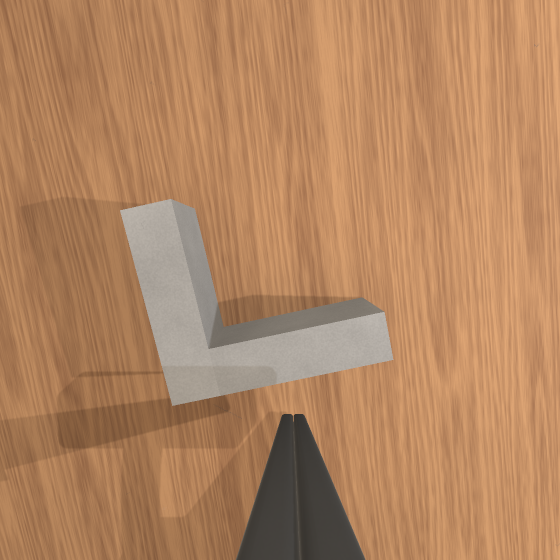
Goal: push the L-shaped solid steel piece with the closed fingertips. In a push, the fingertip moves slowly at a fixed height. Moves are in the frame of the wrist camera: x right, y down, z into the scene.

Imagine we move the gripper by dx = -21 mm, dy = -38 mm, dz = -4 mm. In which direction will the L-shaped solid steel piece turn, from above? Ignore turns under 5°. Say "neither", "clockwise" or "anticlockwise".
neither

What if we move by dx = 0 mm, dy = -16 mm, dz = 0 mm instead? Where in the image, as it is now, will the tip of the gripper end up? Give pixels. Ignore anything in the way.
[293, 383]

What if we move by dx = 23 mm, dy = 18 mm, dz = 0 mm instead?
[348, 464]

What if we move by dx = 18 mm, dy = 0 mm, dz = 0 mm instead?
[335, 421]

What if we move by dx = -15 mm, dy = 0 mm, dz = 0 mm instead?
[258, 421]
